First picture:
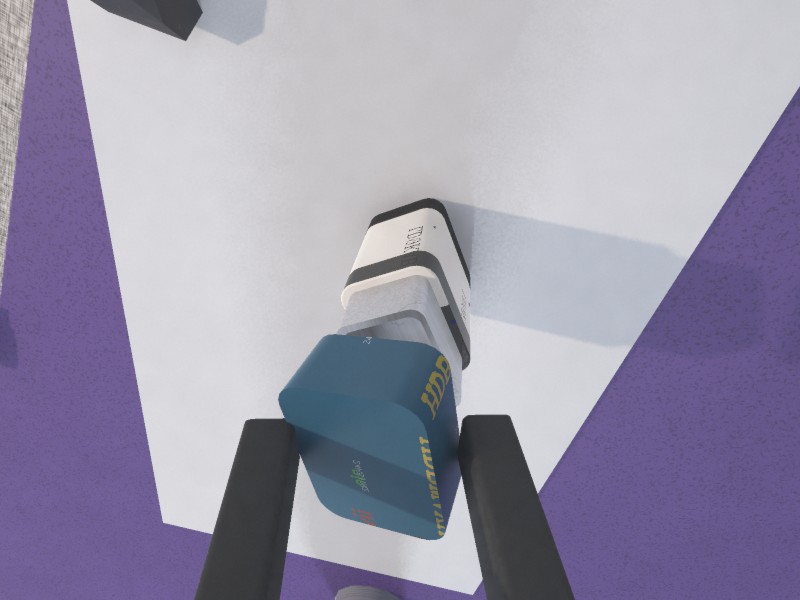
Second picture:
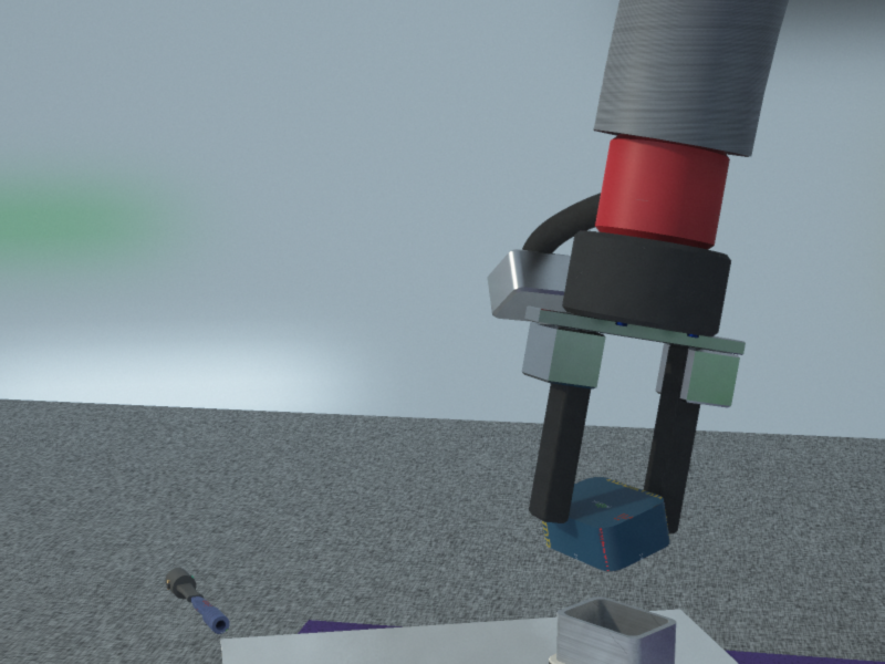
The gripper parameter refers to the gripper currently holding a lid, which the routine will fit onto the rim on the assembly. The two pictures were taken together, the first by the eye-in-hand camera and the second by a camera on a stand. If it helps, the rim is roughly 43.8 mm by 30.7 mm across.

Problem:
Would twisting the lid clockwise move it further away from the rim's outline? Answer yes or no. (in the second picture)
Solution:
Yes

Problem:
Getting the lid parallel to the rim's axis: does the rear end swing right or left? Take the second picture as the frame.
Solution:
right

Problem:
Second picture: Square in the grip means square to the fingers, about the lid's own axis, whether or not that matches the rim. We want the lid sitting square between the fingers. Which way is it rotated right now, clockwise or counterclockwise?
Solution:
Right now it's rotated counterclockwise, by 12°.

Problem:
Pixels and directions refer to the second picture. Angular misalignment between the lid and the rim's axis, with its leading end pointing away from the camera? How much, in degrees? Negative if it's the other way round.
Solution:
+8

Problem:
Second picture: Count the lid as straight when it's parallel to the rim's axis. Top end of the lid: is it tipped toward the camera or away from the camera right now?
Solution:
toward

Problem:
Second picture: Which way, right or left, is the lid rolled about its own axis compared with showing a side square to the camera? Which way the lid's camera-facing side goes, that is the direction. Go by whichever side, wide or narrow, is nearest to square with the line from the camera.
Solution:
right

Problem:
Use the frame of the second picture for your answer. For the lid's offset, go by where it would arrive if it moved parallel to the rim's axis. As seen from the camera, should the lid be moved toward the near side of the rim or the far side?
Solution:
near

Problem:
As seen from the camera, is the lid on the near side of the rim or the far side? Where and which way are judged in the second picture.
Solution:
far

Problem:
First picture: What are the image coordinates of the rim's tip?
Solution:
(400, 369)

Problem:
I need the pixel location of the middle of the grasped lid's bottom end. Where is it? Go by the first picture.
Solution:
(392, 409)

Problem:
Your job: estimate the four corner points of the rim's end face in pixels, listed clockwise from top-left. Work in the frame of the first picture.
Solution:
(331, 329), (420, 306), (465, 405), (384, 420)

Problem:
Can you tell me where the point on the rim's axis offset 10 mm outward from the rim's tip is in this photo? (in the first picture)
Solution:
(396, 390)

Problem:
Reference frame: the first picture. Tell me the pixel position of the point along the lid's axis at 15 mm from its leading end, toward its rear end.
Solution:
(371, 453)

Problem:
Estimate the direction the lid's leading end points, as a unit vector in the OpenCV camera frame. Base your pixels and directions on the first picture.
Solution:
[0.35, -0.55, 0.76]

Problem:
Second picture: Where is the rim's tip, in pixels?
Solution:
(616, 616)

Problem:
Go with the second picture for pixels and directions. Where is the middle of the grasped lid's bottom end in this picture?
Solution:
(607, 543)

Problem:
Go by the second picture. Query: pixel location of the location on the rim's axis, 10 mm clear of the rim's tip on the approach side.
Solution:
(616, 594)

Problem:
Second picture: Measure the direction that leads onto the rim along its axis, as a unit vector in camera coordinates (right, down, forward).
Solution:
[-0.01, 0.99, 0.14]

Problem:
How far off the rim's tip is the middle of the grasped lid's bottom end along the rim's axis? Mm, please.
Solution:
28.5 mm

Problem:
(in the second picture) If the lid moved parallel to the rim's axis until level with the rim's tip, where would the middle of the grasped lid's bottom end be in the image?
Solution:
(605, 607)

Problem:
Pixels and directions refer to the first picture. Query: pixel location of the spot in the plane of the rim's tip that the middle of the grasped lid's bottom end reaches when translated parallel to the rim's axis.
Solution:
(404, 342)

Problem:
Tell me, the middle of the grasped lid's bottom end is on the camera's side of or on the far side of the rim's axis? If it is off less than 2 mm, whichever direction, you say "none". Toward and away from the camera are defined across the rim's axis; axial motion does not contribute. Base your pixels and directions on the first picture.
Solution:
camera's side

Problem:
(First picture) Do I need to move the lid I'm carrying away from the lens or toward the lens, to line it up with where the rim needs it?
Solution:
I need to move it away from the lens.
